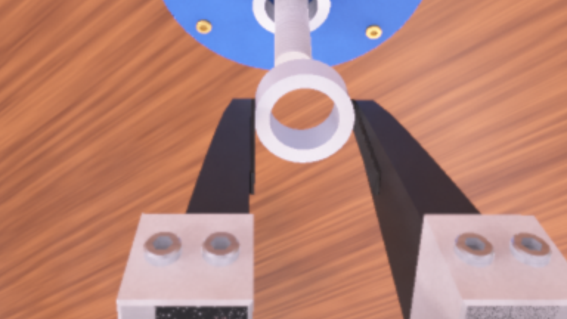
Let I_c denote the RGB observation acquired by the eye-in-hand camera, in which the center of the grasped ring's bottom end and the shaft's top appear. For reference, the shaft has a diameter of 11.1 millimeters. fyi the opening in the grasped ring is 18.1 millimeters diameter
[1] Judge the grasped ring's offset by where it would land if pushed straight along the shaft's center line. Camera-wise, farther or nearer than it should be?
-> Farther
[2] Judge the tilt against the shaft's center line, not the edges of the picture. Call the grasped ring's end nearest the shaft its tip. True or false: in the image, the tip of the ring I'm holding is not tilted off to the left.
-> False
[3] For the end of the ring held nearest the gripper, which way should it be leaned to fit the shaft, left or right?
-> left
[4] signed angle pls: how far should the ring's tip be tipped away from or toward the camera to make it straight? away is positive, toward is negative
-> -18°
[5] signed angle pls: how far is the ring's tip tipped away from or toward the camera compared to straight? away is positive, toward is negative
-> +18°
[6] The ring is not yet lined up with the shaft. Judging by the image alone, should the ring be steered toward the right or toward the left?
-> Toward the left
